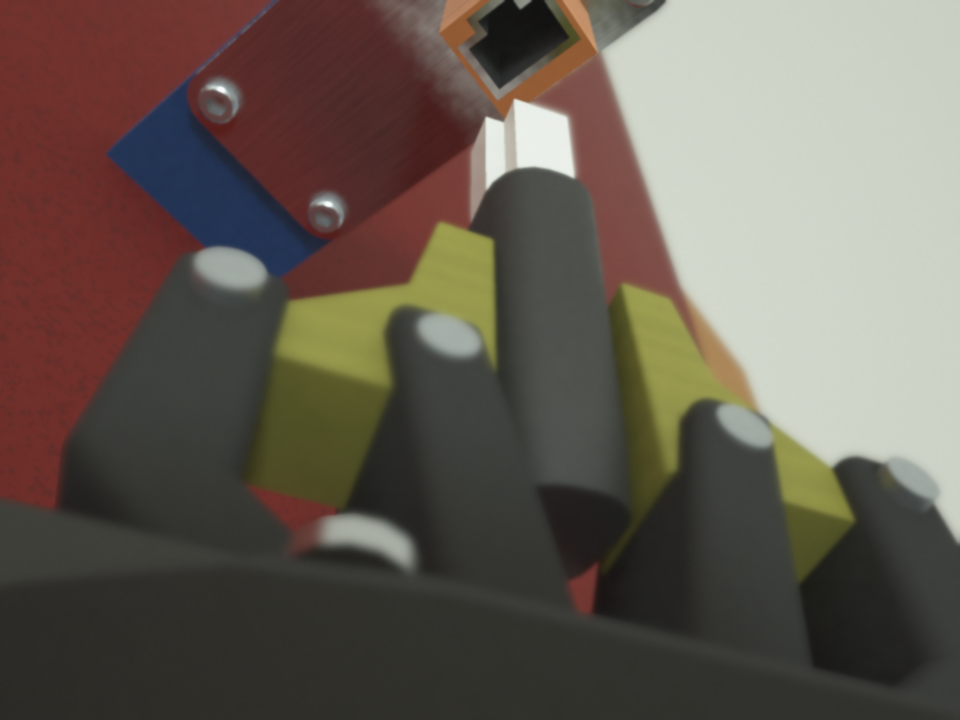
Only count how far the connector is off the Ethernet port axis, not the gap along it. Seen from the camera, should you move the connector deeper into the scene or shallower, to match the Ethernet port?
Shallower
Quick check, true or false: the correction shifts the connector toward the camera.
True
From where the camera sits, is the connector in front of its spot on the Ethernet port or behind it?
behind
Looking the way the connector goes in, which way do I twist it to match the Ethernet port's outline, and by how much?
Clockwise, 32°
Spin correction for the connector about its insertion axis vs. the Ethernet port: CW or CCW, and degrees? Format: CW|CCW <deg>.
CW 32
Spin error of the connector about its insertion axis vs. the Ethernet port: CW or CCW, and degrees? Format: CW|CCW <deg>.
CCW 32
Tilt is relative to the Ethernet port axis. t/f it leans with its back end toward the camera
false
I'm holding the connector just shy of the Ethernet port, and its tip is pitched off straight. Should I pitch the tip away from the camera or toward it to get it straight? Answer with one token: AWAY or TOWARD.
AWAY
